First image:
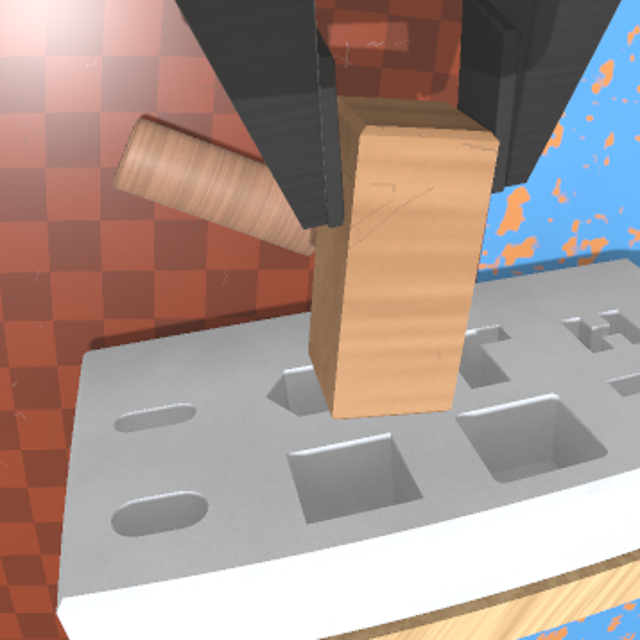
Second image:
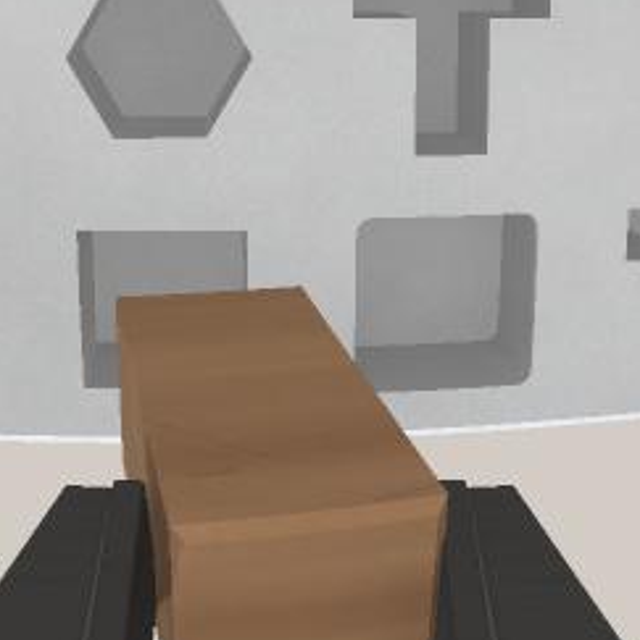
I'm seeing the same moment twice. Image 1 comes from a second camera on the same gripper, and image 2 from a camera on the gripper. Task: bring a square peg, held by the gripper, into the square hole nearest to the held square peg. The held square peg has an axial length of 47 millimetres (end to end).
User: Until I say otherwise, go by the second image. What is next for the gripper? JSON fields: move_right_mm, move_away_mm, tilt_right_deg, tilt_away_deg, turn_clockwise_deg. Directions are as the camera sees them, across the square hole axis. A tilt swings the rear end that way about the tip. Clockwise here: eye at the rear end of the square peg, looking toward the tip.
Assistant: {"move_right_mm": -5.6, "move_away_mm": -0.5, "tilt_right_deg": -9, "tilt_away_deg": -3, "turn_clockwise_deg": 0}

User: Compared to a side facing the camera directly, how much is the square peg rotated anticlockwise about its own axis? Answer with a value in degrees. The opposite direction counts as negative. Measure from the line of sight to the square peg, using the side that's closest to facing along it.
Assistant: -18.2
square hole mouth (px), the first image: [351, 475]
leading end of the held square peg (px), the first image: [376, 385]
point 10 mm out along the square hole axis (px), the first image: [346, 431]
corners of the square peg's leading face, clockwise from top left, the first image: [314, 360], [409, 355], [441, 411], [336, 419]
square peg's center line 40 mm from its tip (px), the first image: [405, 155]
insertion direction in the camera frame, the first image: [0.04, 0.88, 0.47]
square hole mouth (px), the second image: [163, 311]
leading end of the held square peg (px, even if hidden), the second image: [209, 372]
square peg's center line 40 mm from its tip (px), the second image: [293, 581]
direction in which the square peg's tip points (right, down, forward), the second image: [-0.22, -0.14, 0.96]
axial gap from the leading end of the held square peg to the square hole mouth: 18.8 mm
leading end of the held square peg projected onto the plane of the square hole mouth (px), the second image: [208, 318]
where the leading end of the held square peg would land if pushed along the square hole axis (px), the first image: [382, 472]

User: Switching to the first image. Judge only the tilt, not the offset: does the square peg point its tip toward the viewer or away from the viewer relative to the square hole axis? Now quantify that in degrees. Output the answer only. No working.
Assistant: away, 1.4°

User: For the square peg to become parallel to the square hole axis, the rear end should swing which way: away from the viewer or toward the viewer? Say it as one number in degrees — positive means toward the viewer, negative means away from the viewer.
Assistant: -1.4

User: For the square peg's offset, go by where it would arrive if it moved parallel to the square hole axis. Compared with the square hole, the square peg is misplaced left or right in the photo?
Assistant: Right

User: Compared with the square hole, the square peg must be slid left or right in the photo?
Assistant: Left
